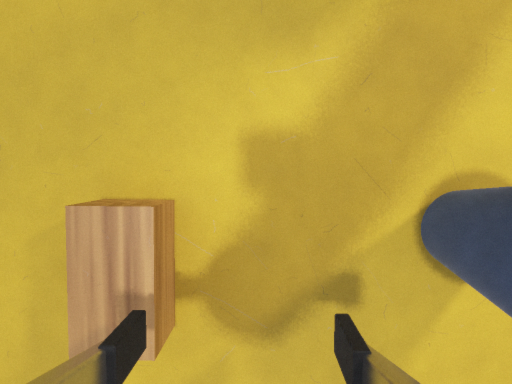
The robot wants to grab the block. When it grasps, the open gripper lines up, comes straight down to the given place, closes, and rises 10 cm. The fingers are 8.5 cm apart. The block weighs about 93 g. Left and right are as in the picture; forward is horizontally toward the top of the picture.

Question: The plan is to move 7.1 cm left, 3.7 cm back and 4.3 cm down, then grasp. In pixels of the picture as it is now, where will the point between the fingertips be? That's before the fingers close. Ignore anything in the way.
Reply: (123, 358)

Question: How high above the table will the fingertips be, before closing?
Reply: 2.0 cm

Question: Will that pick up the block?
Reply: No.

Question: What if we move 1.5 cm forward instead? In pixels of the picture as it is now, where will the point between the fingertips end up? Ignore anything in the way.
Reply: (239, 297)

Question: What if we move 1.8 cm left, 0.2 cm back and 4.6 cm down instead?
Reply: (213, 299)

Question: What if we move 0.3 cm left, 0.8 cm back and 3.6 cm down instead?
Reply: (239, 316)

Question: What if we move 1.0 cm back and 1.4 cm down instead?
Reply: (241, 337)
